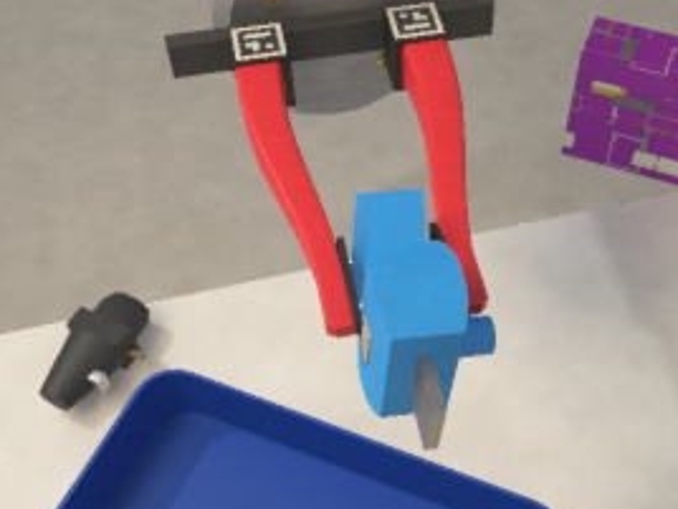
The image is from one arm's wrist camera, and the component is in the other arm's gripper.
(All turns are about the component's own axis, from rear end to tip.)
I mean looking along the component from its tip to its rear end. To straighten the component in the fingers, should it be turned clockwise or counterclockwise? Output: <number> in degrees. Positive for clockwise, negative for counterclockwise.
-6
